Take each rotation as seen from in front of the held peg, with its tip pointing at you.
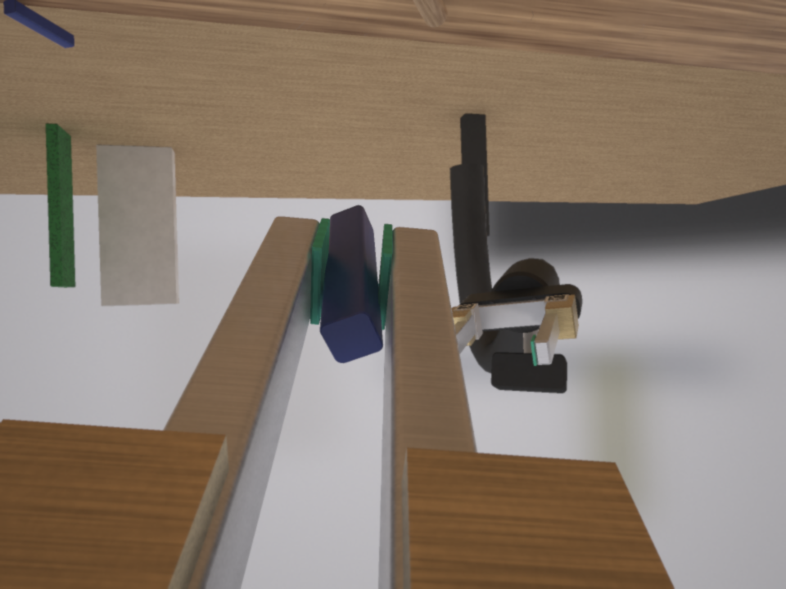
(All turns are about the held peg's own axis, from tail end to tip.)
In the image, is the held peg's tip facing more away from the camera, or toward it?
Away

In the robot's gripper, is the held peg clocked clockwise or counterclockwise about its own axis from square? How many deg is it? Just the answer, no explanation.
25.9° clockwise
